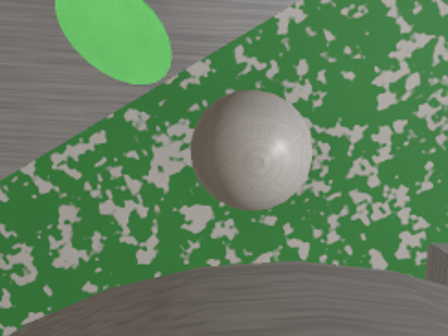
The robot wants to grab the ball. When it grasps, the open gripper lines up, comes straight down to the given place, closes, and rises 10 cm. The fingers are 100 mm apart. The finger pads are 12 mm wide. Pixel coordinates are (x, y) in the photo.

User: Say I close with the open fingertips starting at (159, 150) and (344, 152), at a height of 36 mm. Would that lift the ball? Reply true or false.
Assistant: true
